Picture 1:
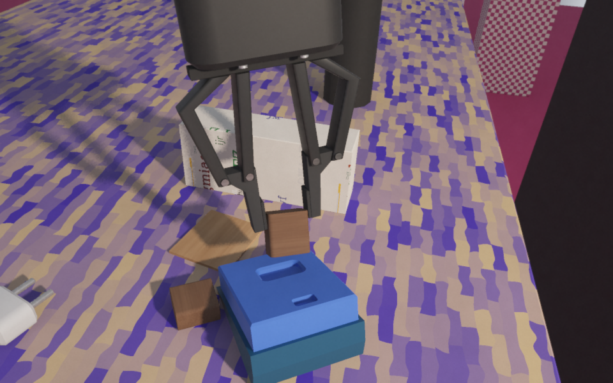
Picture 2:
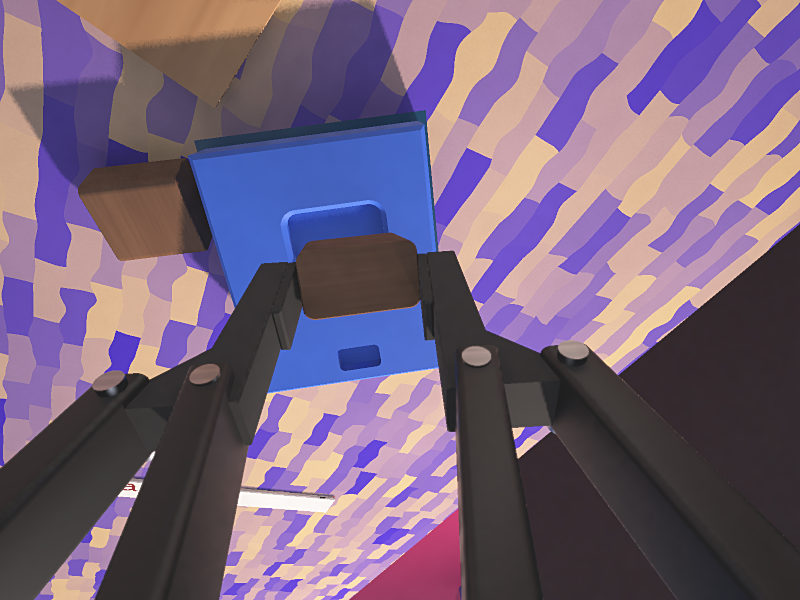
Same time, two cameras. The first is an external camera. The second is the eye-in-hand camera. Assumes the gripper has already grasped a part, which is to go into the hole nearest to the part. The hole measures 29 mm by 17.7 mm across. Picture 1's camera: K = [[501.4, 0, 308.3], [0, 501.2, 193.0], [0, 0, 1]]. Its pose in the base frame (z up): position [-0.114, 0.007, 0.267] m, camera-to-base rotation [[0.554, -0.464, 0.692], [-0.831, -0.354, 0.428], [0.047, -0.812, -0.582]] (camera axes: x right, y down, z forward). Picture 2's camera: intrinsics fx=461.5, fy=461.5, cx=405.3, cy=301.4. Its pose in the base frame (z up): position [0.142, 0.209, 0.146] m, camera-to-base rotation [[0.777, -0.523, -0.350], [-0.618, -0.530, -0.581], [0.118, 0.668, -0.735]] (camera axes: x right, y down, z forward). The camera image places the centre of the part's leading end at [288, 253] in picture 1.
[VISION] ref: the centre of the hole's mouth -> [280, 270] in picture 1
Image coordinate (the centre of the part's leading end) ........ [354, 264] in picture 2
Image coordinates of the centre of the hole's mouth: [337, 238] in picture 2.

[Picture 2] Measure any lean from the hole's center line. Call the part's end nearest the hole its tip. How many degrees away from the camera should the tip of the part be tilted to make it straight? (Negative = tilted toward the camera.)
-13°

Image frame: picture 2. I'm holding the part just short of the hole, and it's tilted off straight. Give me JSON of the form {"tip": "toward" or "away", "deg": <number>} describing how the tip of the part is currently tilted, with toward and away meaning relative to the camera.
{"tip": "away", "deg": 13}

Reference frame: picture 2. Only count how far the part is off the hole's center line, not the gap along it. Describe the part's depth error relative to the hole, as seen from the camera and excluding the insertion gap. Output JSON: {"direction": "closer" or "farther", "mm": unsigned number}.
{"direction": "farther", "mm": 3}

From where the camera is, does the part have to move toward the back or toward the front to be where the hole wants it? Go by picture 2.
front

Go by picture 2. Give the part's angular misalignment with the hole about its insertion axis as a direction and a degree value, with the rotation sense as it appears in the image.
clockwise 3 deg

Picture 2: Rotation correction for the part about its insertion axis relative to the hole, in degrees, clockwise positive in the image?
-3
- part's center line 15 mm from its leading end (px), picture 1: [286, 230]
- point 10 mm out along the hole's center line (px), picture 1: [279, 256]
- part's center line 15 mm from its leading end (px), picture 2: [357, 271]
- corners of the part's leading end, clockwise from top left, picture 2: [301, 241], [398, 231], [403, 286], [309, 297]
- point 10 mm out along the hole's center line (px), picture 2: [335, 248]
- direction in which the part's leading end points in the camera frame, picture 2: [-0.16, -0.20, 0.97]
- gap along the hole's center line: 13 mm
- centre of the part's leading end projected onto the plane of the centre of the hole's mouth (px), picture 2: [354, 249]
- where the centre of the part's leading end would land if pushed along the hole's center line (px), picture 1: [289, 271]
